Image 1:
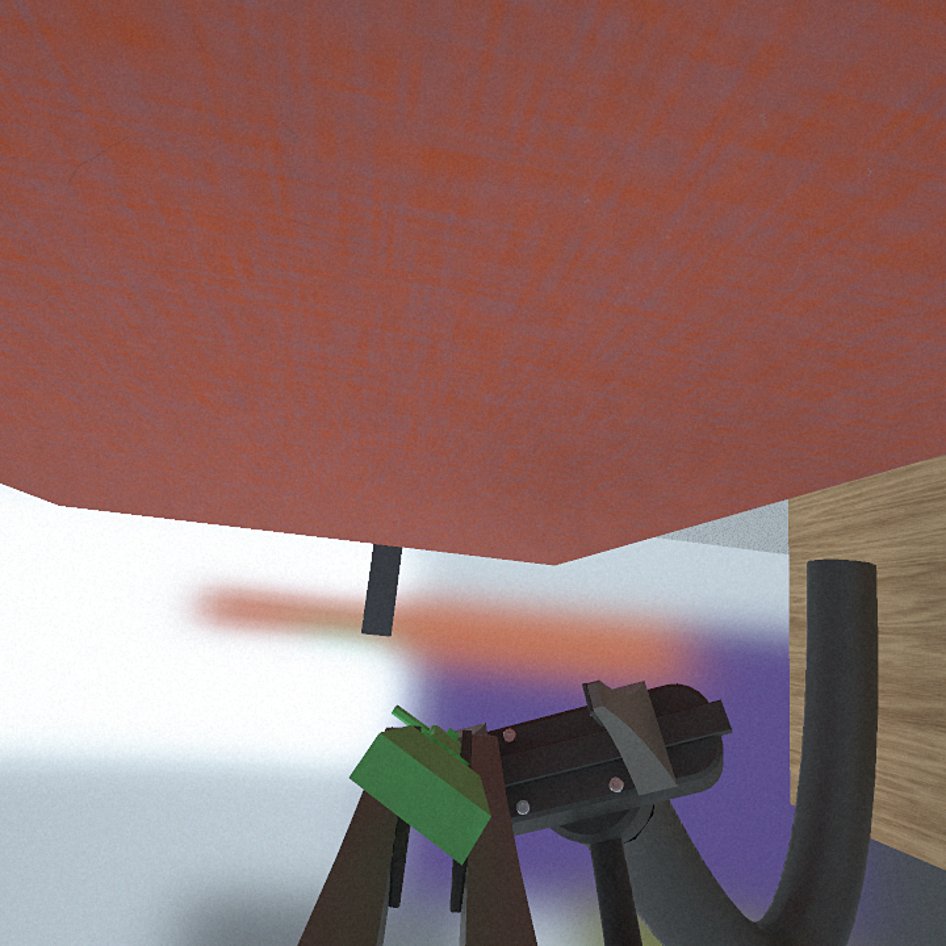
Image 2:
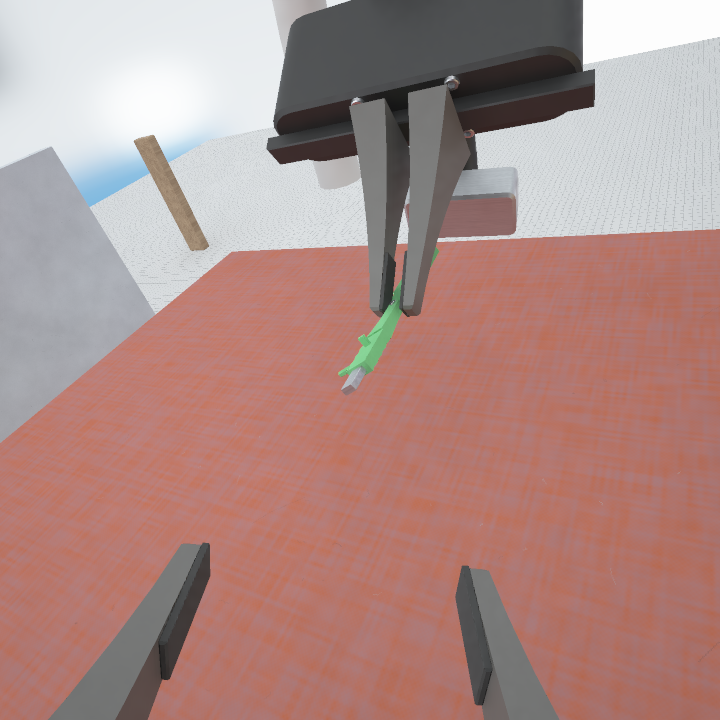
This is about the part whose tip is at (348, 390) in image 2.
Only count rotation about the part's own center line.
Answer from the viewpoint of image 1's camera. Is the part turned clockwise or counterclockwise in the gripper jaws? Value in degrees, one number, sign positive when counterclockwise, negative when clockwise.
-29

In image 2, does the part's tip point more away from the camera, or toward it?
toward

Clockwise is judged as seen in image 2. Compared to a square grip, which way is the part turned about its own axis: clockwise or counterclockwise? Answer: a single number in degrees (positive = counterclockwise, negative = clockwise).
29
